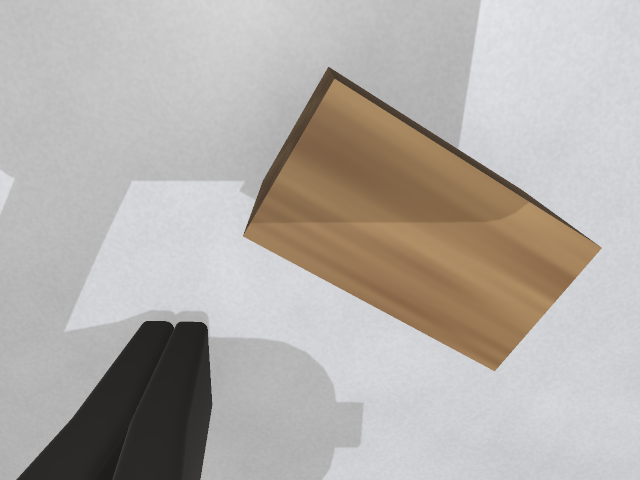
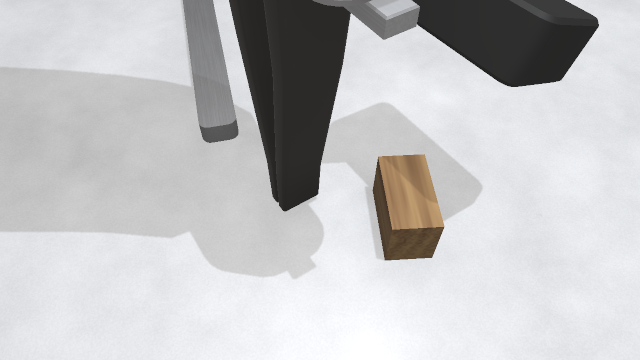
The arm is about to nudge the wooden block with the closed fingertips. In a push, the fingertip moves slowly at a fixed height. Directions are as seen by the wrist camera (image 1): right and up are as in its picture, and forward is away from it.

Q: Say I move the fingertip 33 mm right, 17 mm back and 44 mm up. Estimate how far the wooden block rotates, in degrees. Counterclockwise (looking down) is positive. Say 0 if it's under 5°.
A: -61

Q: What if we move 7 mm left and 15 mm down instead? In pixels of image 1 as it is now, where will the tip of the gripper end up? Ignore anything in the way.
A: (139, 446)
